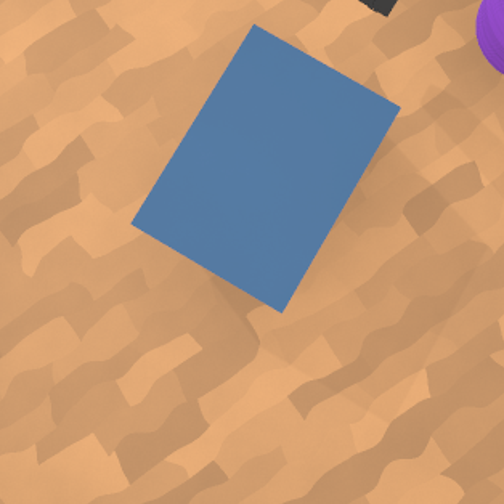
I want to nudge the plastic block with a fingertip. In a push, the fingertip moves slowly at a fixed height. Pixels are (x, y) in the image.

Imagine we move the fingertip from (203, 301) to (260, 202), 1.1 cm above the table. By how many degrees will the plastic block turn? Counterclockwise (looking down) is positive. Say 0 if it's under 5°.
0
